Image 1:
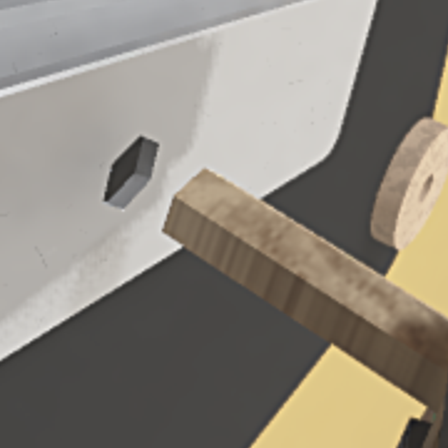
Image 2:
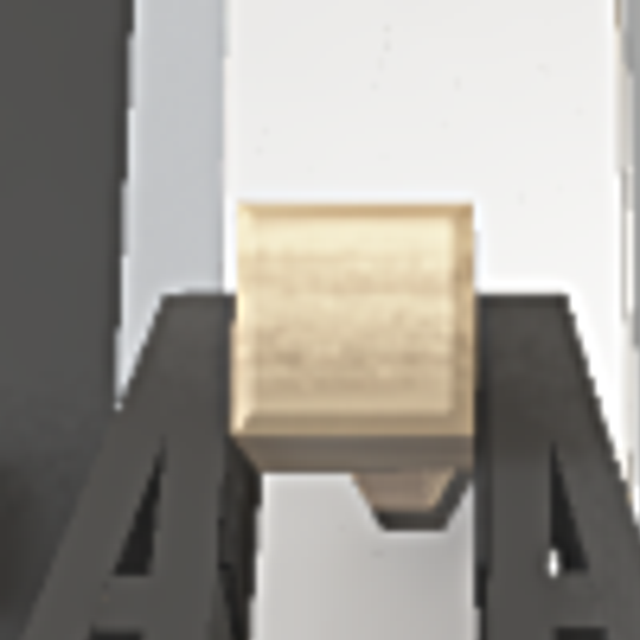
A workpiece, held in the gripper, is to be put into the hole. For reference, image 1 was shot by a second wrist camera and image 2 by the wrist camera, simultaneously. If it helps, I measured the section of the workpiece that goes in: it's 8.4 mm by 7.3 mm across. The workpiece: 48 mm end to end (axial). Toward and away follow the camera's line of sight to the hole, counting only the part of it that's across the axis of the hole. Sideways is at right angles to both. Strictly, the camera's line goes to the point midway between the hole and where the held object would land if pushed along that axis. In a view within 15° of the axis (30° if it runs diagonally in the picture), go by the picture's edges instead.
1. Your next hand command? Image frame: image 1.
Swing the workpiece's rear end 6.2° up in the image, pivoting on its tip. Then slide it straight in.
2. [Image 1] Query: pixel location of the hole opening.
(131, 172)
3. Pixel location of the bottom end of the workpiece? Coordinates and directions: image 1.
(192, 202)
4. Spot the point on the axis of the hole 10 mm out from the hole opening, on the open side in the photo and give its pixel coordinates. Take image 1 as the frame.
(212, 211)
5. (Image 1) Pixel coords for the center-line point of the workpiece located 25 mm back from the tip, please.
(395, 333)
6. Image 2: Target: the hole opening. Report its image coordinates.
(414, 477)
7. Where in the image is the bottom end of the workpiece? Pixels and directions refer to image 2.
(401, 454)
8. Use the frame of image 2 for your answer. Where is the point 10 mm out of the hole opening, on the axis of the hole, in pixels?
(395, 445)
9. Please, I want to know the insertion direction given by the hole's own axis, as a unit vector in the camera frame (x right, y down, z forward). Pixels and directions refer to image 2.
[0.08, 0.32, 0.94]
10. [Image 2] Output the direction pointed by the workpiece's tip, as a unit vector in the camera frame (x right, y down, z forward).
[0.00, 0.25, 0.97]
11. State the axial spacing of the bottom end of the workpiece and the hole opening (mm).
8 mm
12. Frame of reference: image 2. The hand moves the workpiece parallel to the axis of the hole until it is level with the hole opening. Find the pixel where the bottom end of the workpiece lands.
(415, 478)
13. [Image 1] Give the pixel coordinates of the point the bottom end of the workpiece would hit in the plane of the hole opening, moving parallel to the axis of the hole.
(131, 173)
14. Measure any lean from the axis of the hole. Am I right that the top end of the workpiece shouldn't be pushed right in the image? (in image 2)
Yes
